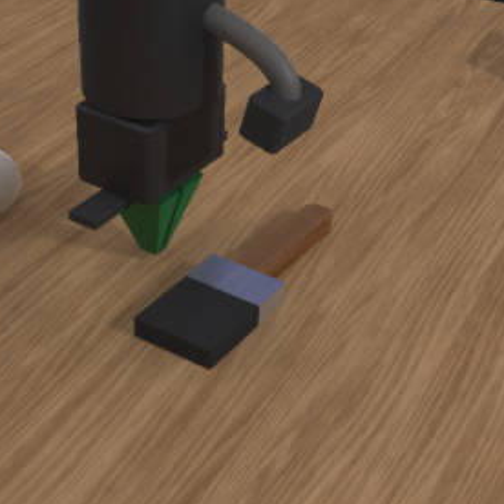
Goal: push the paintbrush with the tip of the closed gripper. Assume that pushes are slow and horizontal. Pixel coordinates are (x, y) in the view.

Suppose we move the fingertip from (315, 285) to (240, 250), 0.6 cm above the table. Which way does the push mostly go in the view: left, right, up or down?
left

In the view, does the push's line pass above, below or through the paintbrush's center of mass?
Above it

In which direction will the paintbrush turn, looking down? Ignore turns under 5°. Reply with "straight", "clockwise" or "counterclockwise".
counterclockwise
